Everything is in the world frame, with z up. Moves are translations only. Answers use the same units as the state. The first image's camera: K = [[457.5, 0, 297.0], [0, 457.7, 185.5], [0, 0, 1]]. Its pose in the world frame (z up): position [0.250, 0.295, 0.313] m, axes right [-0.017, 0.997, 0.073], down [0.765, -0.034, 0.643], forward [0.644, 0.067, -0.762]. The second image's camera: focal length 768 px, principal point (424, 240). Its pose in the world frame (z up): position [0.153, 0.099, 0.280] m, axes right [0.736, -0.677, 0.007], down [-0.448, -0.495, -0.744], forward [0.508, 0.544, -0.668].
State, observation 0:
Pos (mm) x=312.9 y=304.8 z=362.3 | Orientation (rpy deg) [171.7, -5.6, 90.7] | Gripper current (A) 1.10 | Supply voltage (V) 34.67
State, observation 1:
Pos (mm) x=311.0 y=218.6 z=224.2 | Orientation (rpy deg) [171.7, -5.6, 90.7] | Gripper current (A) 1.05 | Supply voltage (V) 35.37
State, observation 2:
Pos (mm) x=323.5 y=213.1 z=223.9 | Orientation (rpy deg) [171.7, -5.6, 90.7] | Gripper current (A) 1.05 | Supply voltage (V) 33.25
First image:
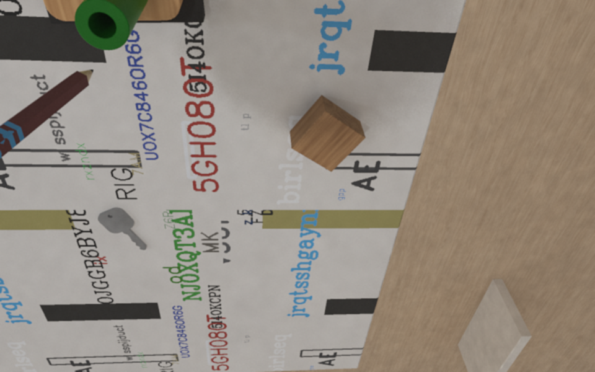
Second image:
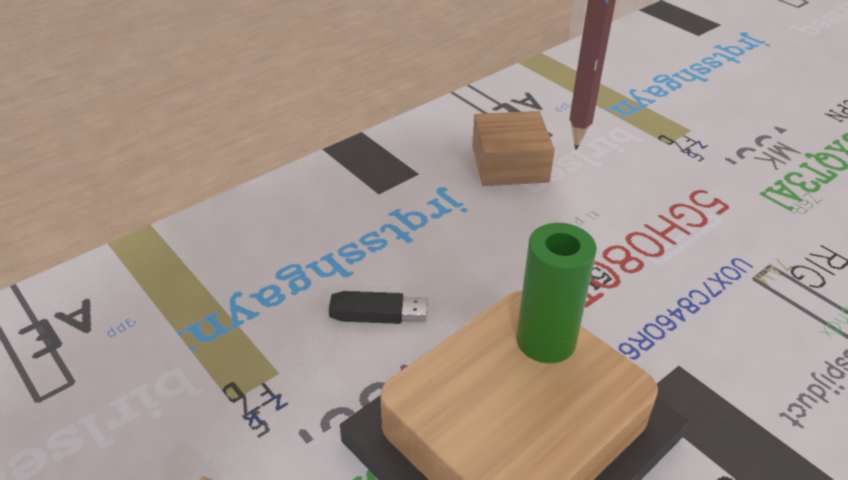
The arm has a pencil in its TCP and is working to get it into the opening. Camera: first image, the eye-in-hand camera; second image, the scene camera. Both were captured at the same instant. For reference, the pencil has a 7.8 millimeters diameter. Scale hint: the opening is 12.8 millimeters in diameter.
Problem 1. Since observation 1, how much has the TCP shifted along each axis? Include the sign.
x=12.5 y=-5.5 z=-0.3
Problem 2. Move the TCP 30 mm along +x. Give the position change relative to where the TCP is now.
x=30.0 y=0.0 z=0.0
